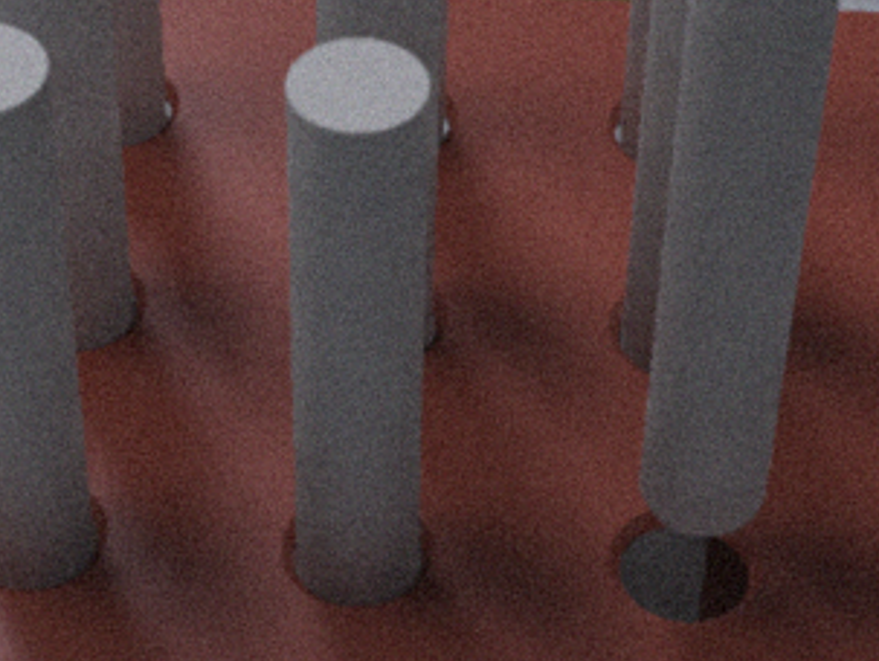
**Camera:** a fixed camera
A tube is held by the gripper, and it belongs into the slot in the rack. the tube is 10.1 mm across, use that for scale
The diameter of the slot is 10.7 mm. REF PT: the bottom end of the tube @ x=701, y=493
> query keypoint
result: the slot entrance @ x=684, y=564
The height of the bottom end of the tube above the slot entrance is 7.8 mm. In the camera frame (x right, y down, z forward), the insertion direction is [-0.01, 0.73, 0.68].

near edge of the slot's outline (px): x=678, y=615
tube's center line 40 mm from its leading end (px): x=748, y=119
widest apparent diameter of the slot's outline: 132 px
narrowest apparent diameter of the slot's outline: 101 px
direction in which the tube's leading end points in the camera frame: [-0.01, 0.73, 0.68]
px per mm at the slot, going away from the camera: 9.5
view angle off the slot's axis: 40°
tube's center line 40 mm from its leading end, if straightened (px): x=748, y=119
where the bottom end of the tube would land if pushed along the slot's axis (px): x=693, y=556
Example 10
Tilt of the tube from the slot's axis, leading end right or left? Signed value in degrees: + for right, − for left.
0
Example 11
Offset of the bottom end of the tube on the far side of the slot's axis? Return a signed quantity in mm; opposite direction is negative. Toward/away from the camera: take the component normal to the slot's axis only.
1.0
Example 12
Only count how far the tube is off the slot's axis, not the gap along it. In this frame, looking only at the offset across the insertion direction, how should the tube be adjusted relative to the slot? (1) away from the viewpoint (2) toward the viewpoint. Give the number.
2
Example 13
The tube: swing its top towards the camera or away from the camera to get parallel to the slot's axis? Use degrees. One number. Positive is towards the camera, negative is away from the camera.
0
